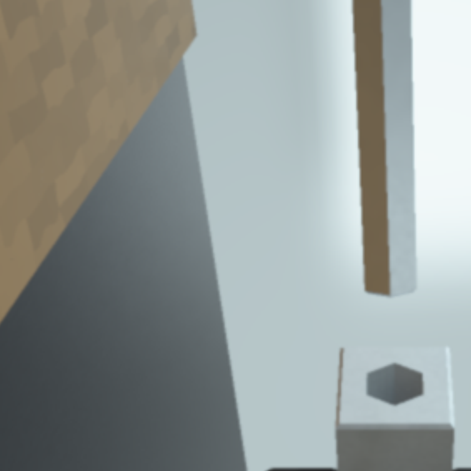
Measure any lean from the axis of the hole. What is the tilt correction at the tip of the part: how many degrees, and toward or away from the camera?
15.7° away from the camera

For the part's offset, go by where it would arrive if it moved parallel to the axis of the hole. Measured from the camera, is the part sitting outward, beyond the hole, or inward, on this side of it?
Outward

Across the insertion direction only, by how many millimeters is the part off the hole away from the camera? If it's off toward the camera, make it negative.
+4.3 mm

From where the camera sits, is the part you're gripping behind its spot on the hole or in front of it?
Behind
